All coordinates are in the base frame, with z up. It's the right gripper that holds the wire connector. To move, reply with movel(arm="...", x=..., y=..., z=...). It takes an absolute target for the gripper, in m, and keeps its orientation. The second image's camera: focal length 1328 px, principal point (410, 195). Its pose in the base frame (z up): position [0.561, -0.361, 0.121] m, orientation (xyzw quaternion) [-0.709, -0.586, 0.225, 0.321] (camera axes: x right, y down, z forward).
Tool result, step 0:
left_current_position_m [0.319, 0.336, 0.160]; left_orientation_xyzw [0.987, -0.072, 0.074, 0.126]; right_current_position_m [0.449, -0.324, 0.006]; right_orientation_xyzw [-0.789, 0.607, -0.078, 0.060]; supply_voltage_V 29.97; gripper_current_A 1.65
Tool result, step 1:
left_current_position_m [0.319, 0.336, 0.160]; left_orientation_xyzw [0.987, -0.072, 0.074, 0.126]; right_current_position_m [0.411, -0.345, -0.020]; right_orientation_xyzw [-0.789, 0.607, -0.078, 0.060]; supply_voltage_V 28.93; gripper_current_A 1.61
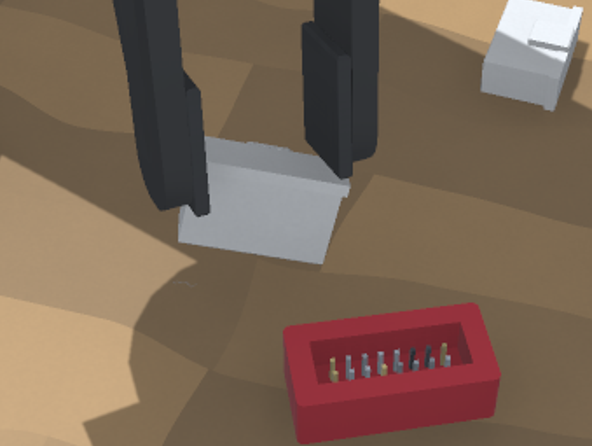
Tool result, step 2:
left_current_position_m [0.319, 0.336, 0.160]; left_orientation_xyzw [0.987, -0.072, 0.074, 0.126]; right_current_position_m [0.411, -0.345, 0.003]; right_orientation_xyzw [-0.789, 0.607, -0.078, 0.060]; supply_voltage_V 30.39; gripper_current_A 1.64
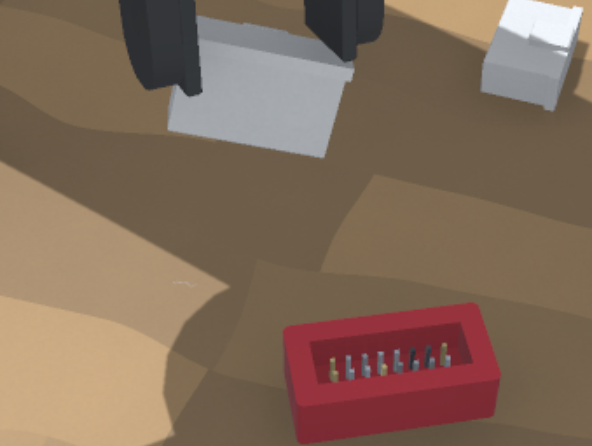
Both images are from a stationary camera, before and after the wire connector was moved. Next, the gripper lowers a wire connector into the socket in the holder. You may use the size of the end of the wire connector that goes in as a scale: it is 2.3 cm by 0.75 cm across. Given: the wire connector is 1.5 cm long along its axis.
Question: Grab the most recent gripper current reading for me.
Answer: 1.64 A

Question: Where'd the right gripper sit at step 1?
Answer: [0.411, -0.345, -0.020]

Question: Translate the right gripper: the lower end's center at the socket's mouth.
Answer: movel(arm="right", x=0.434, y=-0.327, z=-0.024)

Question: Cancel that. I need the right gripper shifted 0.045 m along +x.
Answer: movel(arm="right", x=0.456, y=-0.345, z=0.003)
